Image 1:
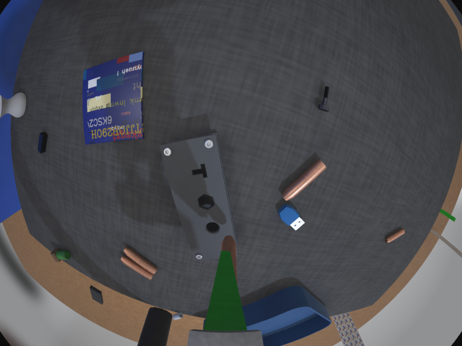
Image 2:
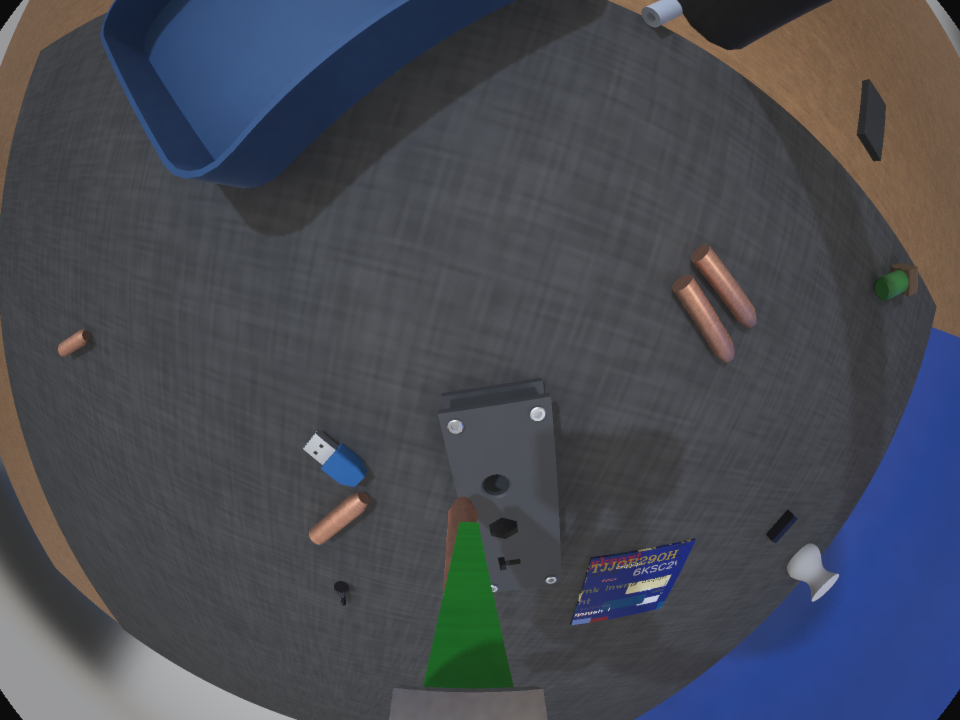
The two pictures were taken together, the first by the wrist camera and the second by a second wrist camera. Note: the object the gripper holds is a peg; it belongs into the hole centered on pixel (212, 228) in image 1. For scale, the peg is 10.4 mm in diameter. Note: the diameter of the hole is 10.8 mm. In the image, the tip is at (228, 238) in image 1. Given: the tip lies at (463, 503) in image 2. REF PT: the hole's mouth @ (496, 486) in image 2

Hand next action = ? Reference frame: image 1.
Tilt the peg's tail end 3 degrees to the near side, pivoting on its tip. Move the peg 13 mm left. Then push it straight in.
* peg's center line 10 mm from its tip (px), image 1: (228, 247)
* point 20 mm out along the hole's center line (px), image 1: (210, 243)
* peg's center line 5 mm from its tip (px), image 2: (462, 511)
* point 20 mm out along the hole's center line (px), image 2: (499, 519)
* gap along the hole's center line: 12 mm
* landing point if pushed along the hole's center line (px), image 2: (463, 484)
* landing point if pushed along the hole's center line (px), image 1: (228, 229)
